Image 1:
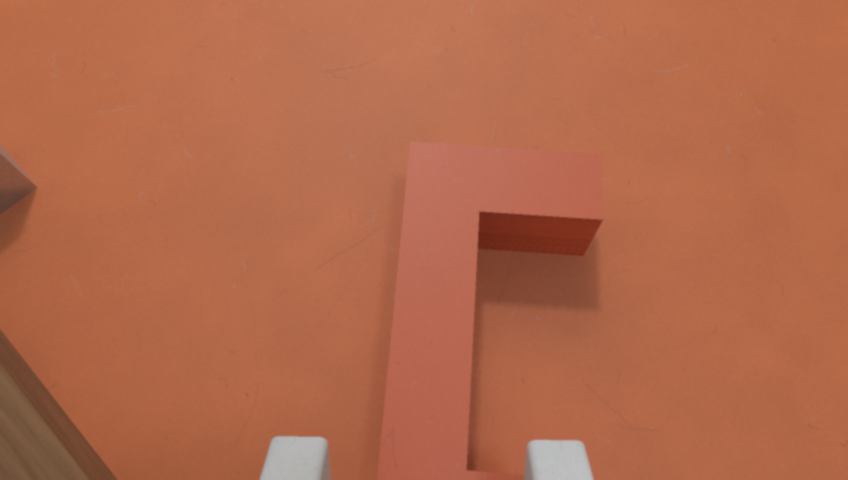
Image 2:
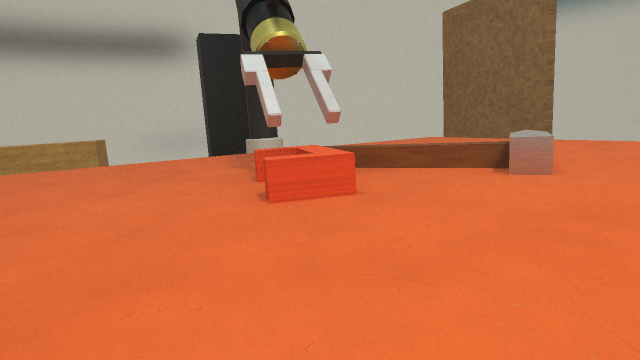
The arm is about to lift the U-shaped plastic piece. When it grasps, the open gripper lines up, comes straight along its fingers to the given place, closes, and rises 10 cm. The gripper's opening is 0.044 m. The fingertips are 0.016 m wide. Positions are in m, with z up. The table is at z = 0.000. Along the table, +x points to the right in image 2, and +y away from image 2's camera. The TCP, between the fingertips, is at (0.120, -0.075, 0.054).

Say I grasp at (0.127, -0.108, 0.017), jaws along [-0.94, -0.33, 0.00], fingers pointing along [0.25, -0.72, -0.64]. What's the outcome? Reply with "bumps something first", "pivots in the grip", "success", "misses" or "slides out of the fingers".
success
